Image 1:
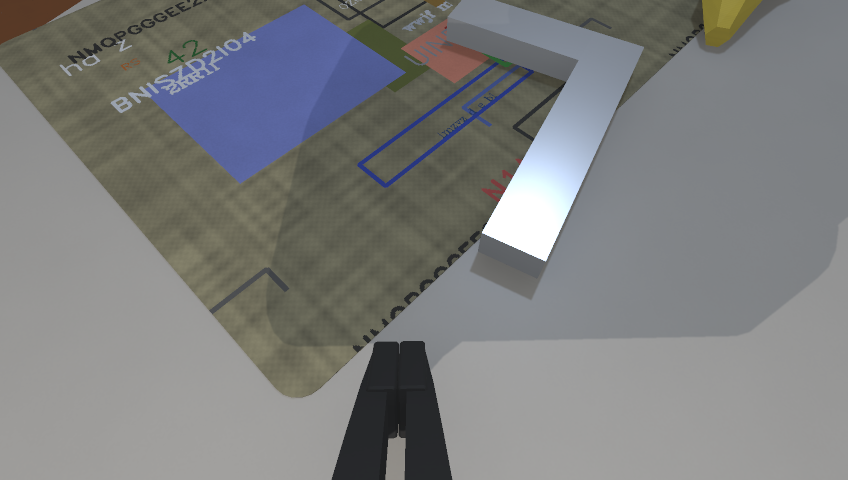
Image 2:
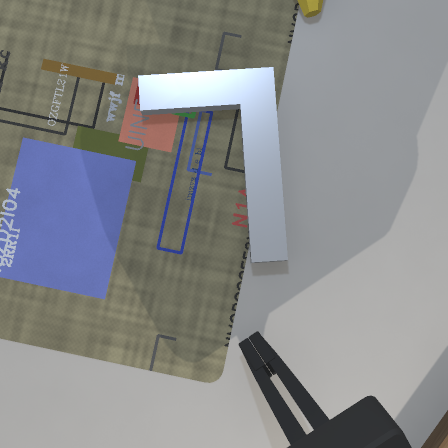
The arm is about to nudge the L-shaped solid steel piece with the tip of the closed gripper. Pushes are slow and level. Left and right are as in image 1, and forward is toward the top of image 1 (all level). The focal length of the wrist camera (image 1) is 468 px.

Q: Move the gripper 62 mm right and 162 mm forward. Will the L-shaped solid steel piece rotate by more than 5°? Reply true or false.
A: true
